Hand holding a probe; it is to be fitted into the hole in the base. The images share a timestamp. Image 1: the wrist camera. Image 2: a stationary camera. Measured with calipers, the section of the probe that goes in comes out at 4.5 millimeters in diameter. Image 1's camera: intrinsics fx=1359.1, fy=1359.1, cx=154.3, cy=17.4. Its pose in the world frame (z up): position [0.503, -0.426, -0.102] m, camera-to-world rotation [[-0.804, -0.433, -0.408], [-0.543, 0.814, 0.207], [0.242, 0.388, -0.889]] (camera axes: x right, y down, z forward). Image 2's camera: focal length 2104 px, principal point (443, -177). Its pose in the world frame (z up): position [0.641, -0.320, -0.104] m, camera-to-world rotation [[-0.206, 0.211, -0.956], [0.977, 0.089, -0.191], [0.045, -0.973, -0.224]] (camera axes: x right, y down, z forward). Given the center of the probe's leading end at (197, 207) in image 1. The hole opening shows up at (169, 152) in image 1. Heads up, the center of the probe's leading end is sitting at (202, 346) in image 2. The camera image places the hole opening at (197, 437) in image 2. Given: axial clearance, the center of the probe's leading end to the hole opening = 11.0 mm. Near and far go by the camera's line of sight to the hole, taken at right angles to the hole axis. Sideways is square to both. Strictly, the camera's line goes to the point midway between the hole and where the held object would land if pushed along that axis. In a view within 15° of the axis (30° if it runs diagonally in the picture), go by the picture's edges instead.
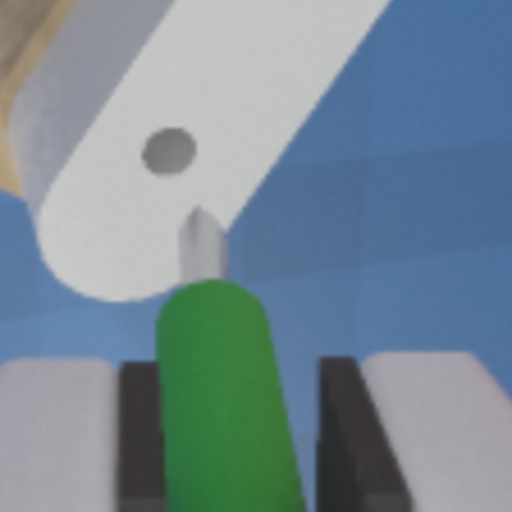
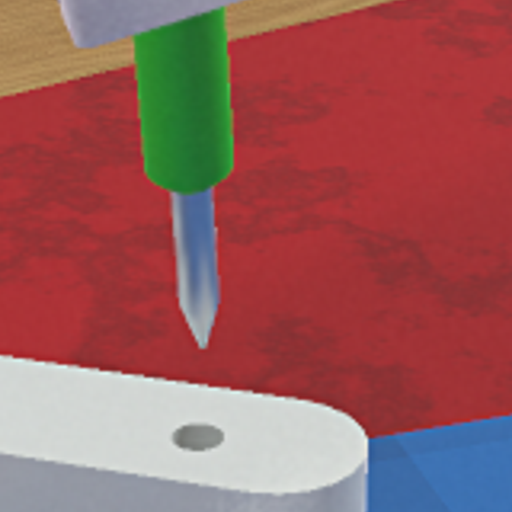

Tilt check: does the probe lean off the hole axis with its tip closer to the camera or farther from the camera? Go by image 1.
farther

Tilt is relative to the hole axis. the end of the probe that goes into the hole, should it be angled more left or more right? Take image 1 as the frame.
left

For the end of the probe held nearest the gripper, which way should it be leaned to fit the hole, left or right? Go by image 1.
right

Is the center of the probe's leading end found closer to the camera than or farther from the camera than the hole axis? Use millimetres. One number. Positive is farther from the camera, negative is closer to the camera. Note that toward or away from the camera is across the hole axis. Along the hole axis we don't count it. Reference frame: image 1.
0

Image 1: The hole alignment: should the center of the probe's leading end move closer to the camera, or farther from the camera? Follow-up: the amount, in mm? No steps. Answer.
0 mm

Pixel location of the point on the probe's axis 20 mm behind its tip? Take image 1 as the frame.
(208, 302)

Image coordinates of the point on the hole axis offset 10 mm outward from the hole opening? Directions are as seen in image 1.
(195, 199)

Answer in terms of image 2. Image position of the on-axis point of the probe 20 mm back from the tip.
(192, 202)

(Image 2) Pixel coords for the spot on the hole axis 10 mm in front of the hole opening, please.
(199, 355)

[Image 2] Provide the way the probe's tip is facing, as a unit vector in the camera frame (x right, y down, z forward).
[0.00, 0.88, 0.47]

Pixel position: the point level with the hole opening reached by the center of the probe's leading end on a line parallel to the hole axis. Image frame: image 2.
(200, 436)

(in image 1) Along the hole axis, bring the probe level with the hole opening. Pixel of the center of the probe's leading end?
(169, 155)
